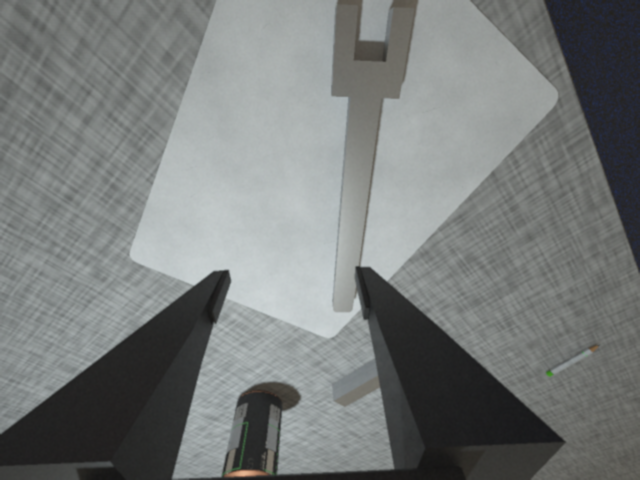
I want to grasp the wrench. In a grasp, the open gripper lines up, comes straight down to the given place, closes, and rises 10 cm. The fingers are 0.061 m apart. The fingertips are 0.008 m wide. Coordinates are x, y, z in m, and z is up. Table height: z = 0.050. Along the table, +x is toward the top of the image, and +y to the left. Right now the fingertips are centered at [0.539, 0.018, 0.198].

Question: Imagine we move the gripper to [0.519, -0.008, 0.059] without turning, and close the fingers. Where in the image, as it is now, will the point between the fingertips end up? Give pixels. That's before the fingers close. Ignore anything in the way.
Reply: [327, 197]

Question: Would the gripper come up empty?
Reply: Yes.
